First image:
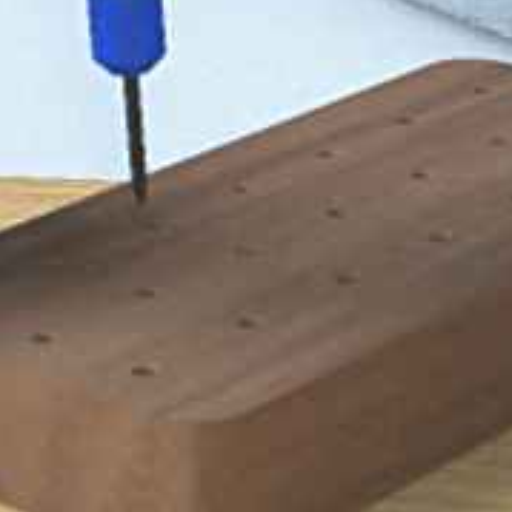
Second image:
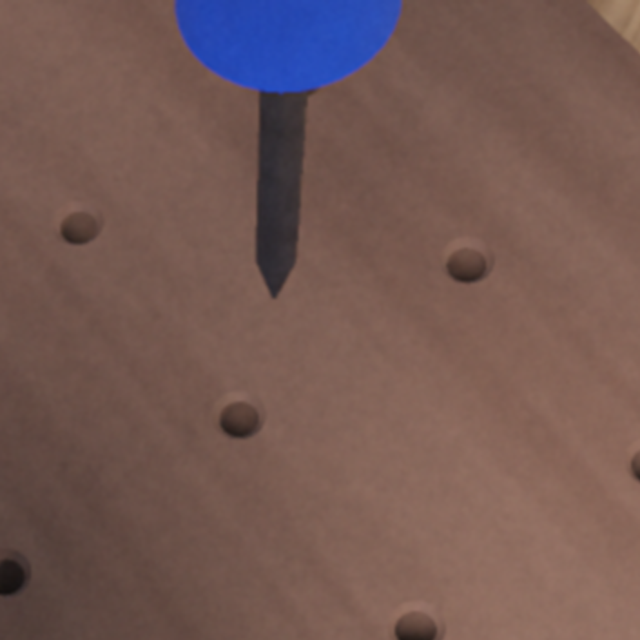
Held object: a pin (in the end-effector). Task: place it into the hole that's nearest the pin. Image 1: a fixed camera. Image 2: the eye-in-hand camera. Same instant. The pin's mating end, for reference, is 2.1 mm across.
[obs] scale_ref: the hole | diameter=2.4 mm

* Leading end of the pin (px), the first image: (141,206)
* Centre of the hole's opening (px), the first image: (149,292)
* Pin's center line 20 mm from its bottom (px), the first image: (128,47)
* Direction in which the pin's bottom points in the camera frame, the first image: [0.07, 0.96, 0.27]
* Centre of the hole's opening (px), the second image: (238,415)
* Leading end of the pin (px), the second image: (274,296)
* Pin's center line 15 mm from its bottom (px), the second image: (284,75)
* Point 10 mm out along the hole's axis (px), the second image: (239,314)
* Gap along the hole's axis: 12 mm
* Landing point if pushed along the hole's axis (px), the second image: (268,418)
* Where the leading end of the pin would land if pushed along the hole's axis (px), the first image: (149,297)
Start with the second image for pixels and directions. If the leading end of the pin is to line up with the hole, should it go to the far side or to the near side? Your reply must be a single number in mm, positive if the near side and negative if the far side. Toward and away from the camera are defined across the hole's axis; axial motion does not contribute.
0
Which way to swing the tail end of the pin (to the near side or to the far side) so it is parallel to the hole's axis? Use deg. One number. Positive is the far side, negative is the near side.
-1
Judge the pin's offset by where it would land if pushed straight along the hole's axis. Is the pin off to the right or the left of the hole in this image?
The right
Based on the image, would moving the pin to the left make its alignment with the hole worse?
No
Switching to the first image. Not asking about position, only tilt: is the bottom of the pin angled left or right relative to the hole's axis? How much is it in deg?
Left, 1°
